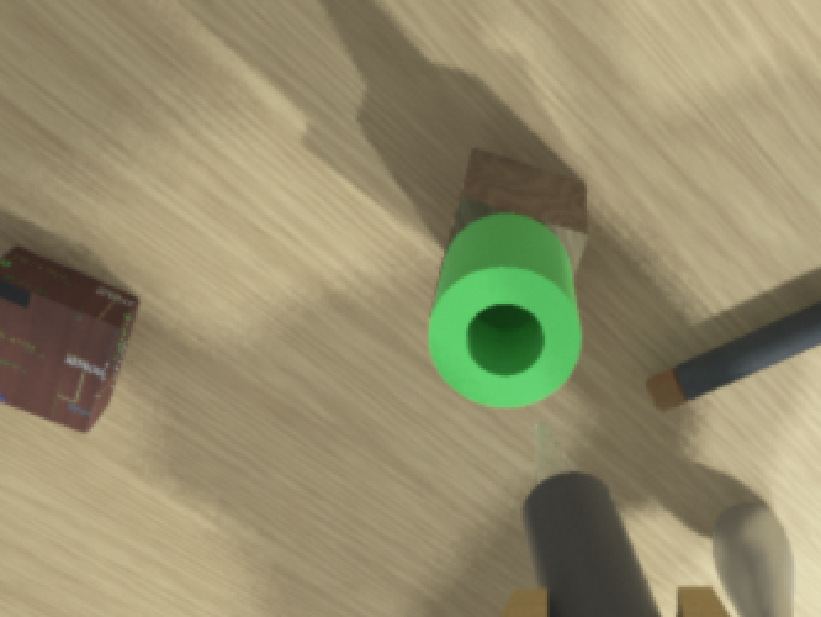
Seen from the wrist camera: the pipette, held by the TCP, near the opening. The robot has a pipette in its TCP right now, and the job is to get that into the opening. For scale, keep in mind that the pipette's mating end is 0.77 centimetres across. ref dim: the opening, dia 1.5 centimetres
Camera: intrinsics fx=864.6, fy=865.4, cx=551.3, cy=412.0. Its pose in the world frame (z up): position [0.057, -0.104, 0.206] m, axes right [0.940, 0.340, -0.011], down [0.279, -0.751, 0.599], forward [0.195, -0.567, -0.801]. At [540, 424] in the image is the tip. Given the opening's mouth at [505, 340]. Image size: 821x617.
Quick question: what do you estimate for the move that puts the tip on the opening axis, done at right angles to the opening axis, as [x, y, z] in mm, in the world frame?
[-5.3, -2.6, 0.4]

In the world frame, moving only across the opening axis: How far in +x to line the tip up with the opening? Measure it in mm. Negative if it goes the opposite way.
-5

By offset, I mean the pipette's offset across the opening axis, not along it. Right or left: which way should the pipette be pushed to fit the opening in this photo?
It should be pushed to the left.

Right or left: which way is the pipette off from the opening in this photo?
It's off to the right.

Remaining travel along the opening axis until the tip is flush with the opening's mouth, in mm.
34 mm

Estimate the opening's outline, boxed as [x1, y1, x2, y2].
[465, 303, 544, 375]

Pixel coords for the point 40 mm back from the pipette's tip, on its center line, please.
[594, 593]

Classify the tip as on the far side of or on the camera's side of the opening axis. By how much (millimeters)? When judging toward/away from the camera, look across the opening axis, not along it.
camera's side, 1 mm

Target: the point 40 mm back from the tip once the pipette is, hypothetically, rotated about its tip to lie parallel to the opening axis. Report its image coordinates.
[548, 596]

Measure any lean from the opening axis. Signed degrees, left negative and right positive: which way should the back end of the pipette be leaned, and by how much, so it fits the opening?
-7°

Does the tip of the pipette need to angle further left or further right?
Further right

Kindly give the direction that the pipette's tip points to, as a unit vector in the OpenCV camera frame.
[-0.16, -0.47, 0.87]

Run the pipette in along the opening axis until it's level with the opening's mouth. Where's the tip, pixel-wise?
[536, 336]

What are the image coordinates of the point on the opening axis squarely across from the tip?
[502, 429]
